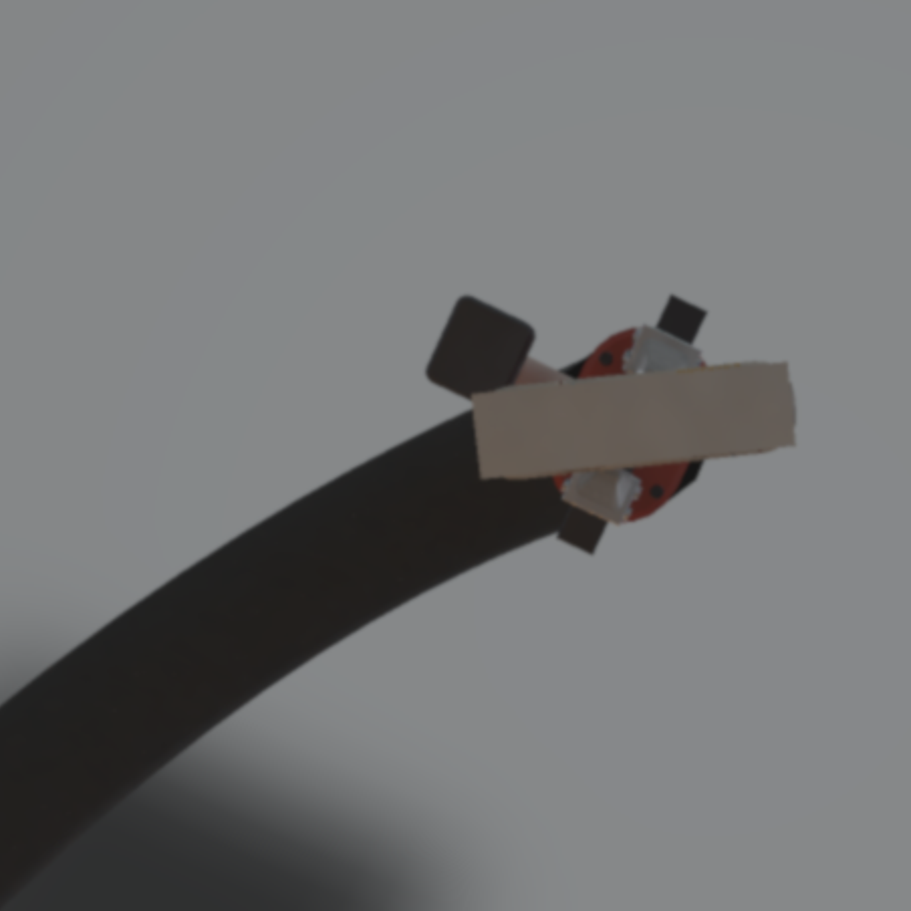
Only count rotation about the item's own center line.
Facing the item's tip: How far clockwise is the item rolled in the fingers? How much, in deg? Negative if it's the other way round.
-31
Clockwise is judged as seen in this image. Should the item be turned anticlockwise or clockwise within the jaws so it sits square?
Clockwise
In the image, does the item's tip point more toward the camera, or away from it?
Toward
